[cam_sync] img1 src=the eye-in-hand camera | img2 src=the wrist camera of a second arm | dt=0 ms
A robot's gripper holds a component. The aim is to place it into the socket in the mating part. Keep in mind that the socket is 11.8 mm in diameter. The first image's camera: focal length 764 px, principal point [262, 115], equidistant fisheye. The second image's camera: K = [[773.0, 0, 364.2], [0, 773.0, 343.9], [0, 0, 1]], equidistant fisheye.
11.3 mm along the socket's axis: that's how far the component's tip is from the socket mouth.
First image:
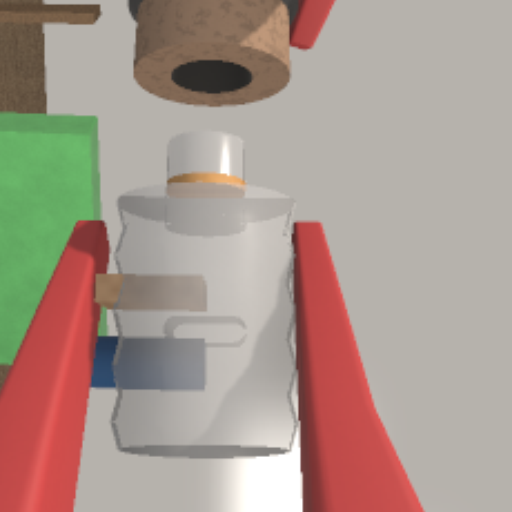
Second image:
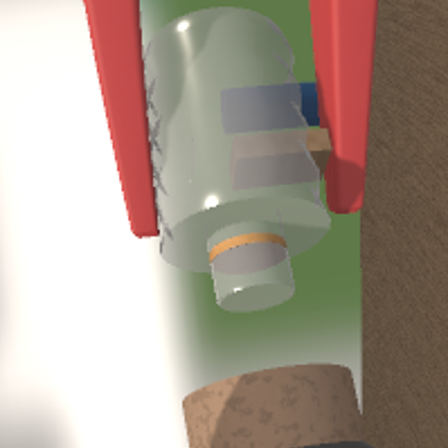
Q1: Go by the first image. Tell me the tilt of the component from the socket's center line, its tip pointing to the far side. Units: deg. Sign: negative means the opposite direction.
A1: 0

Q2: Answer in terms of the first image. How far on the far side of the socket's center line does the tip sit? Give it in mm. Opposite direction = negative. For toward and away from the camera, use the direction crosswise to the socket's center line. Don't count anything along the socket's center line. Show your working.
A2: The first image: tip at [206, 142], socket at [211, 77]
The second image: tip at [256, 298], socket at [267, 389]
Let g be the gap along the axis, d the offset away from the first image's camera, and s the offset to the right in the first image
s ≈ -0.5 mm
In the first image it looks 8.8 mm out along the axis: 0.91 g + 0.41 d = 8.8
In the second image it looks 11.9 mm out along the axis: 0.98 g - 0.21 d + 0.02 s = 11.9
Solving: g = 11.4 mm, d = -3.7 mm
Answer: -3.7
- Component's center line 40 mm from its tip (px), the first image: [204, 449]
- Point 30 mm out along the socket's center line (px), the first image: [208, 286]
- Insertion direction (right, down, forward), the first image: [0.00, -0.93, 0.36]
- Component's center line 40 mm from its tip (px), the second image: [214, 54]
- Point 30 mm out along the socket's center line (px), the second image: [231, 186]
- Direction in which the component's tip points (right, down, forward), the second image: [0.22, 0.94, -0.25]
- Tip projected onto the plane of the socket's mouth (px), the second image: [272, 382]
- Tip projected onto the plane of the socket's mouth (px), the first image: [208, 65]

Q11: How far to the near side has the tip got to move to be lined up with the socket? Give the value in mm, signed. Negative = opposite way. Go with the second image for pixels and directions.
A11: -3.9

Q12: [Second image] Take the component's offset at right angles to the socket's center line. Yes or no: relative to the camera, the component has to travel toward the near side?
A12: No
